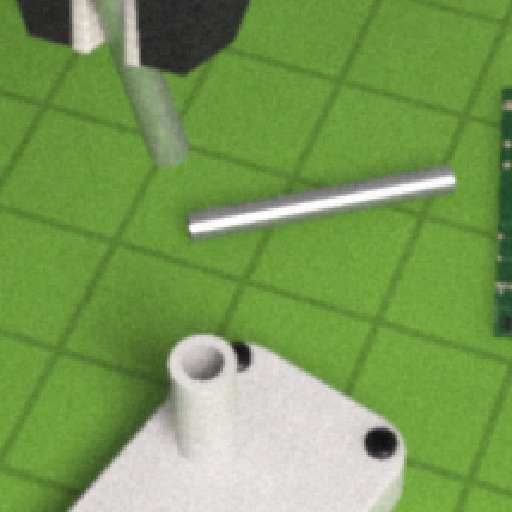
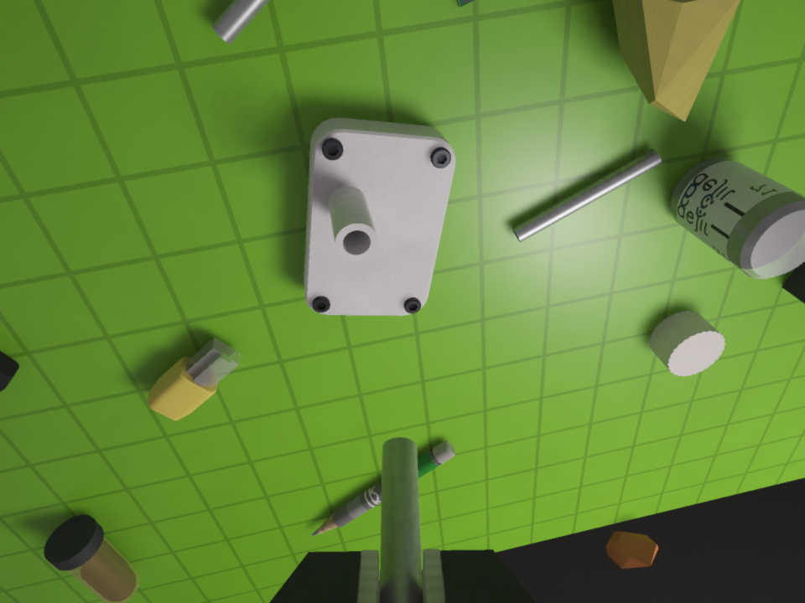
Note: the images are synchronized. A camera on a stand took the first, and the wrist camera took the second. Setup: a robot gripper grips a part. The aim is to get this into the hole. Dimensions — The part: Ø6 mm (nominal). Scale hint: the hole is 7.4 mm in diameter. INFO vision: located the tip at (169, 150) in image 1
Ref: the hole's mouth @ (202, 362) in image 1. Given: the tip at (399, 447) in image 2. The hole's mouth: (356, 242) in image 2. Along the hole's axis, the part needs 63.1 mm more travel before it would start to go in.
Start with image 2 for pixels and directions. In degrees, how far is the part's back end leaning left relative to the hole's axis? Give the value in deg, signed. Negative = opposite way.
10.2
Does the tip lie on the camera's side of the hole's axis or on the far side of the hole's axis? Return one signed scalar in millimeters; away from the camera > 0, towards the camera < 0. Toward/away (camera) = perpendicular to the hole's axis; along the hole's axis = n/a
5.6
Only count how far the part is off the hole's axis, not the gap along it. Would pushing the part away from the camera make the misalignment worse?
Yes
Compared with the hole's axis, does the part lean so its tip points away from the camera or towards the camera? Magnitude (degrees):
2.9° towards
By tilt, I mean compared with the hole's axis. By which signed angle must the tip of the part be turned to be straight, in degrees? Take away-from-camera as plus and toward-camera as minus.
+2.9°
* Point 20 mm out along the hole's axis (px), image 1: (198, 294)
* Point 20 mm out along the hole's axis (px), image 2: (366, 284)
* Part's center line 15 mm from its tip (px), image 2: (400, 532)
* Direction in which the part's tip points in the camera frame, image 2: [-0.01, -0.64, 0.77]
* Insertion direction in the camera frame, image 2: [-0.18, -0.57, 0.80]
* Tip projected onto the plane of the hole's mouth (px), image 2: (357, 261)
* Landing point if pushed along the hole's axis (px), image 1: (186, 387)
